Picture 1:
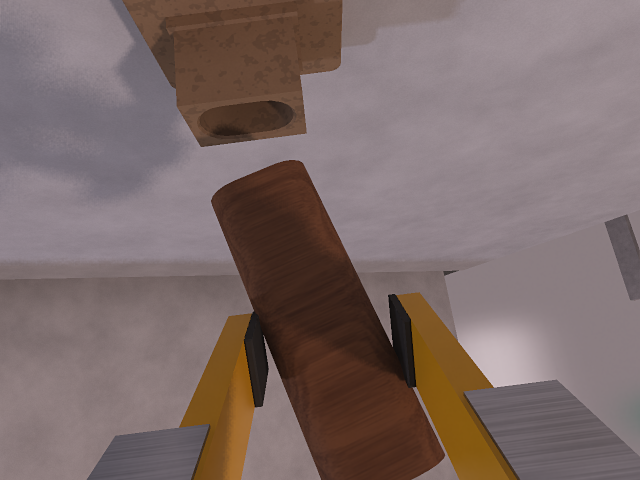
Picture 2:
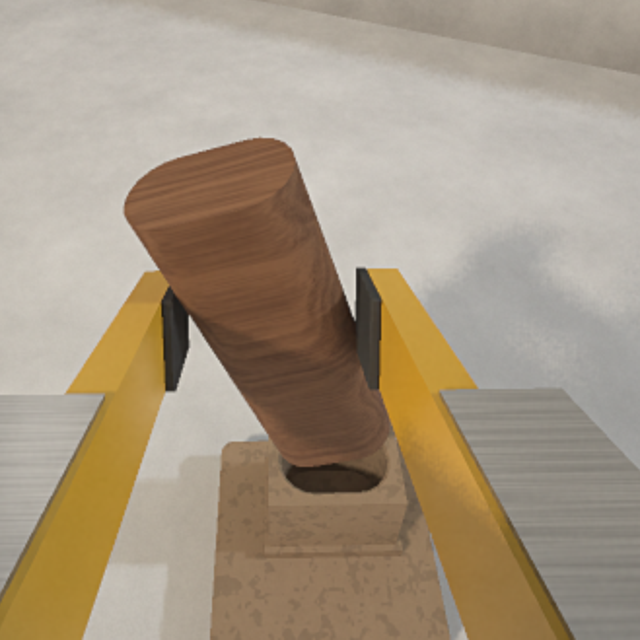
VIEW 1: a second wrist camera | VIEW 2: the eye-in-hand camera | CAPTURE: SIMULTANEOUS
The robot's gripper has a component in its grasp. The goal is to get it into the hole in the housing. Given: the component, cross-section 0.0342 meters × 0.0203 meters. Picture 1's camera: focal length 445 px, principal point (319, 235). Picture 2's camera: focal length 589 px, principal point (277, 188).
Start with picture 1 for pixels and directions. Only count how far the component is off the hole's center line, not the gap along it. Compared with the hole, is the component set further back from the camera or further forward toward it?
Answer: Further forward
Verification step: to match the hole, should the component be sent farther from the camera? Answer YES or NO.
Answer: YES
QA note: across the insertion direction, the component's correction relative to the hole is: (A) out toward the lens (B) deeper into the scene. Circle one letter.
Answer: B
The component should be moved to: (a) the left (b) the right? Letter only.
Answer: a
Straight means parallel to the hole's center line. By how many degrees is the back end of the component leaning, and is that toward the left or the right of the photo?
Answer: 16°, toward the right.
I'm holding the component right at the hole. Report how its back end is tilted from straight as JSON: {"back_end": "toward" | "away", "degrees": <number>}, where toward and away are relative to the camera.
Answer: {"back_end": "toward", "degrees": 4}
